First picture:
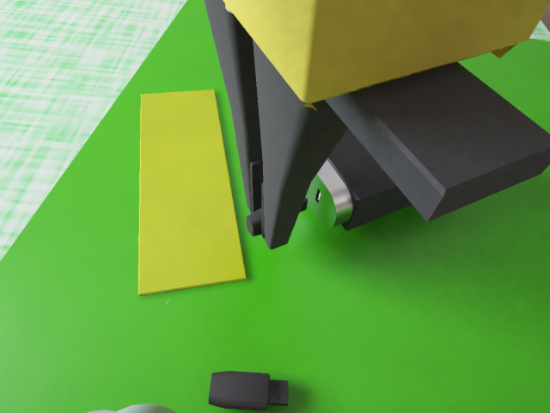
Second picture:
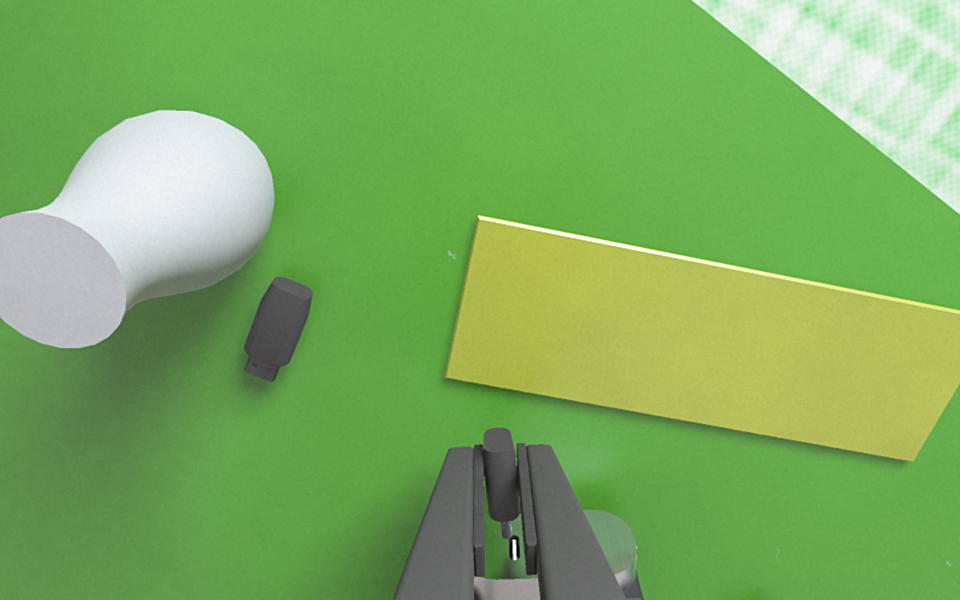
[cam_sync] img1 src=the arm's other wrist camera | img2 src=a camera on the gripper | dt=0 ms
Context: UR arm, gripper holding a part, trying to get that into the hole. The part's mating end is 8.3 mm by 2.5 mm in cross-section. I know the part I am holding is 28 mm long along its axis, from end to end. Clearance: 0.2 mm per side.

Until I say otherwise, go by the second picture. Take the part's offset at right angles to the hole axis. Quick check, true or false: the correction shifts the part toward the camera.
False
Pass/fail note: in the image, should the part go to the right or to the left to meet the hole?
To the right
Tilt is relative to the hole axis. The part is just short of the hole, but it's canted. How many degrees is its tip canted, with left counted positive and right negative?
-2°
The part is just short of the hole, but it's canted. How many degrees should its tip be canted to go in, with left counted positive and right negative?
+2°
